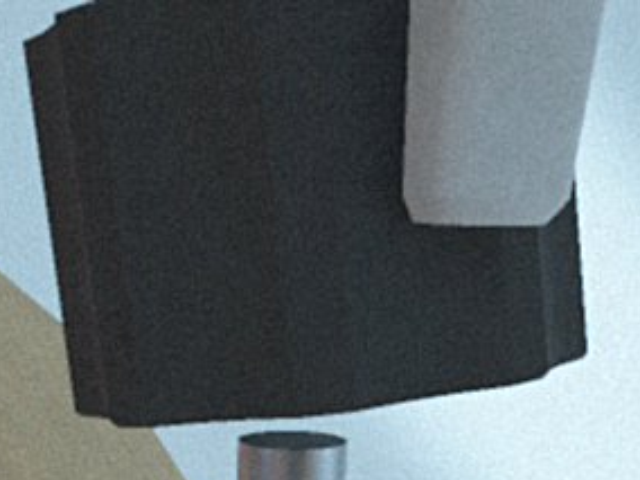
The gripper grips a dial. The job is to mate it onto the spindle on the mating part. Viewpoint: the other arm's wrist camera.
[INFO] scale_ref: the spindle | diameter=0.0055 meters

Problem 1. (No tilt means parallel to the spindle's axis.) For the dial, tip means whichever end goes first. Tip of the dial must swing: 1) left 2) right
1
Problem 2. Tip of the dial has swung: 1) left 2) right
2
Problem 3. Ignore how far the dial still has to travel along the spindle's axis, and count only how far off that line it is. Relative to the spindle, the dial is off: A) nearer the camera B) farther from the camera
B
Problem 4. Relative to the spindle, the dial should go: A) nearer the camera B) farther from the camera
A
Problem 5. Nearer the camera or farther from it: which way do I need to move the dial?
Nearer the camera.
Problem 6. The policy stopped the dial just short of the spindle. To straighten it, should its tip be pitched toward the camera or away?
Its tip should be pitched away from the camera.
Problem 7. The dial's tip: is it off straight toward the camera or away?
Toward, by 3°.
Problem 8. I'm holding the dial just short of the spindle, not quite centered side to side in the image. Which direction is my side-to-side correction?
Leftward.
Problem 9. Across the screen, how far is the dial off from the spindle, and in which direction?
1.8 mm to the right
